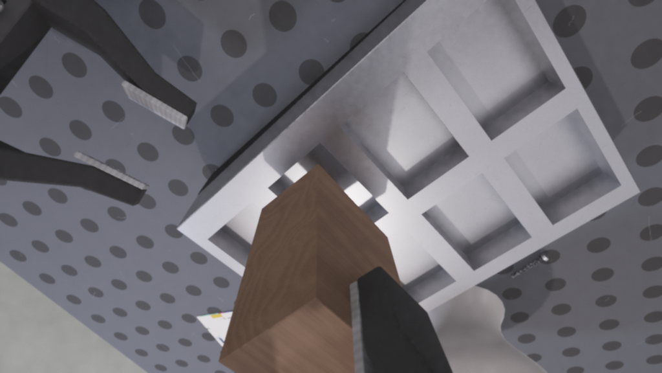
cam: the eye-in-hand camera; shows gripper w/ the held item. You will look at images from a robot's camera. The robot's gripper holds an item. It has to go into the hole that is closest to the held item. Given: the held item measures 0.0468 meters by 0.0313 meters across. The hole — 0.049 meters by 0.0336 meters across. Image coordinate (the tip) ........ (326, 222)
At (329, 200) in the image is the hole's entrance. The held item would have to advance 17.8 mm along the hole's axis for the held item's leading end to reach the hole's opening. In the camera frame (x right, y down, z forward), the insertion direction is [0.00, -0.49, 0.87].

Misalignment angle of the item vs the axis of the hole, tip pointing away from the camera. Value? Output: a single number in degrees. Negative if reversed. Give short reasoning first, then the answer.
Tip at (326, 222)
50 mm back along its center line: (328, 313)
If it were straight, that would be at (324, 316)
The difference has a component of 3.4 px closer to the camera
At about 2.27 px/mm, that's 3.4 / 2.27 = 1.5 mm
Its tail end leans asin(1.5 / 50) = 2° that way, so its tip points farther from the camera
=> 2
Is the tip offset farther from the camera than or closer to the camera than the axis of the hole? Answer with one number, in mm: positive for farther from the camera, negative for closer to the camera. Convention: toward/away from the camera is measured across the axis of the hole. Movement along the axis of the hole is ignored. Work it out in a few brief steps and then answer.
Tip at (326, 222), hole at (329, 200)
Gap along the axis ≈ 17.8 mm
Pushed straight in, it lands at (326, 201)
Its miss has a component of 0.5 px farther from the camera
Scale that way ≈ 1.8 px/mm
Offset = 0.5 / 1.8 = 0.3 mm
=> 0.3
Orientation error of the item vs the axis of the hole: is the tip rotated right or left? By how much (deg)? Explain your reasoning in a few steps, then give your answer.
Tip at (326, 222)
50 mm back along its center line: (328, 313)
If it were straight, that would be at (324, 316)
The difference has a component of 4.2 px right
At about 3.26 px/mm, that's 4.2 / 3.26 = 1.3 mm
Its tail end leans asin(1.3 / 50) = 1° that way, so its tip points left
=> left, 1 degree
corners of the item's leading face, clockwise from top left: (261, 208), (318, 163), (387, 236), (333, 273)
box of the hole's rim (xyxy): [267, 142, 389, 249]
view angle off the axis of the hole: 32 degrees
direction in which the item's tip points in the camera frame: [-0.03, -0.46, 0.89]
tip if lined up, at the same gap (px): (329, 222)
